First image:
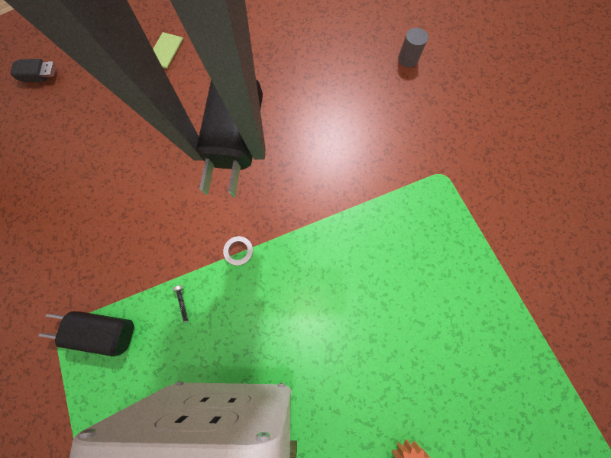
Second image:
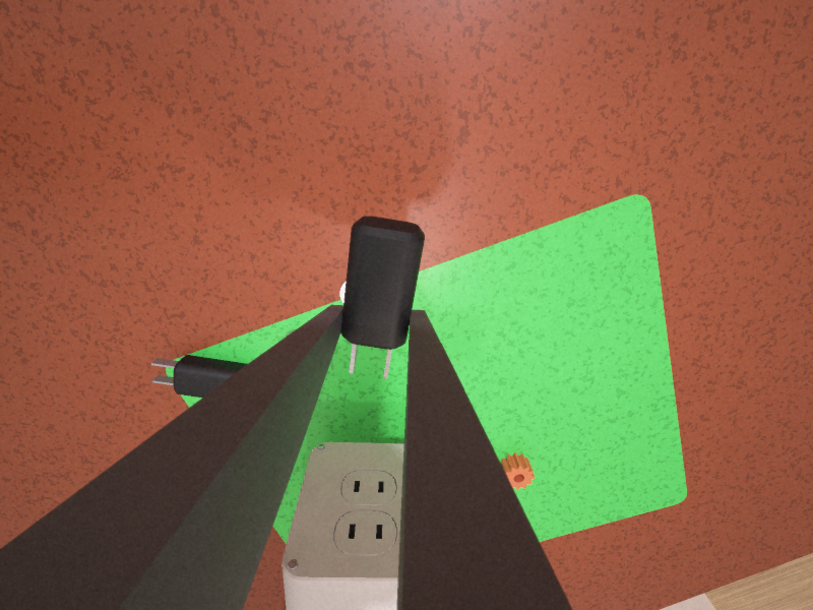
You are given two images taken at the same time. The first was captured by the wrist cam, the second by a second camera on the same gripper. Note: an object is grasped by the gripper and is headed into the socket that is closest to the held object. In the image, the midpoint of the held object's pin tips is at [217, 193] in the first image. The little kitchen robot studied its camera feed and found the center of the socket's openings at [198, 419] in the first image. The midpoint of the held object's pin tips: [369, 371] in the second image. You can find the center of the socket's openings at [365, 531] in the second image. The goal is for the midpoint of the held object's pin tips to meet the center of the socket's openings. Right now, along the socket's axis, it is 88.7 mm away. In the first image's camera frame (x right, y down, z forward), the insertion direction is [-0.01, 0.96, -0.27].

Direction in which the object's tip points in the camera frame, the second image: [-0.16, 0.90, 0.41]
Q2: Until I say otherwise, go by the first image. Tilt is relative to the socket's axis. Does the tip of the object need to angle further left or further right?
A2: Further right
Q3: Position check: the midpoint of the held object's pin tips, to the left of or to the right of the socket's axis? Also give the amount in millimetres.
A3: Left, 1.1 mm
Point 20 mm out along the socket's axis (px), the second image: [366, 499]
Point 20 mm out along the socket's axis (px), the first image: [204, 361]
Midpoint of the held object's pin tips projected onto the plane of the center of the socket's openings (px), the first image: [194, 422]
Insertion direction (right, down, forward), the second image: [-0.06, 0.92, 0.38]
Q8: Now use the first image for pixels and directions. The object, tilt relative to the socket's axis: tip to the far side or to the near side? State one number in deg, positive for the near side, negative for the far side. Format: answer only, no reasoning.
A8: -4
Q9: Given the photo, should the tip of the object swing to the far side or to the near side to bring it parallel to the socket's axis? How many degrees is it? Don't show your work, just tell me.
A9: Near side, 4°
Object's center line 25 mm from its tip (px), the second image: [377, 312]
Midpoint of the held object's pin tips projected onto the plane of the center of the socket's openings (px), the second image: [365, 538]
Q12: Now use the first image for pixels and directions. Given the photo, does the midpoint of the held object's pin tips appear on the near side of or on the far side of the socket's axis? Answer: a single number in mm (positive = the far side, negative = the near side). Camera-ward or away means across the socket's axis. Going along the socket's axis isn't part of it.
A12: -3.5
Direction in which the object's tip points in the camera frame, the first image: [-0.11, 0.97, -0.23]
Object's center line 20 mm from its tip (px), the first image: [225, 152]
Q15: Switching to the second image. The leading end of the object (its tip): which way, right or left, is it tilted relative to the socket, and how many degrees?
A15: Left, 6°
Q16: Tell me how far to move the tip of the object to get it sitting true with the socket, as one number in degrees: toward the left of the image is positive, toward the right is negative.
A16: -6°
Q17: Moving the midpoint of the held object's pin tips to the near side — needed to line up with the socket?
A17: No
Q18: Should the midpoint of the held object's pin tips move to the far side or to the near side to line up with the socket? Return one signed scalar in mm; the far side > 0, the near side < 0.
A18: +3.7
